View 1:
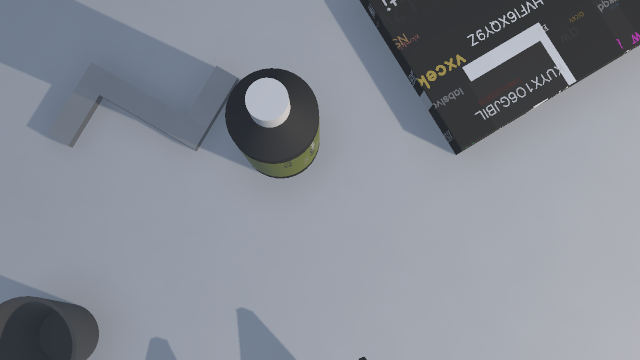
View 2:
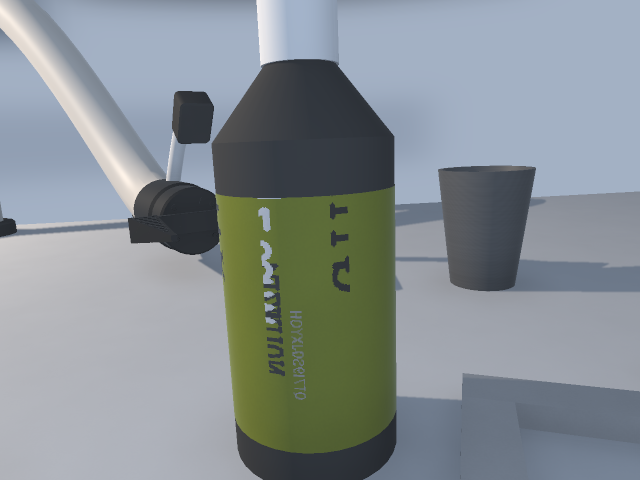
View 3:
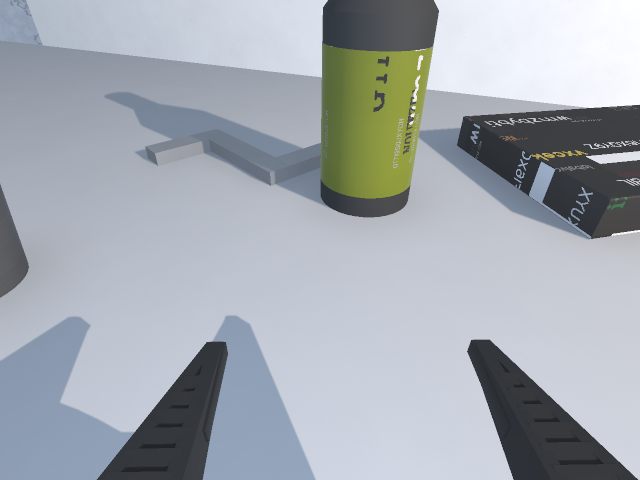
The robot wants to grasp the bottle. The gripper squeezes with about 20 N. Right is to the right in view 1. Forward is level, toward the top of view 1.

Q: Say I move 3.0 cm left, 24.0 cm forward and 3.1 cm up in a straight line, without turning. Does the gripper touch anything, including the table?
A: Yes.
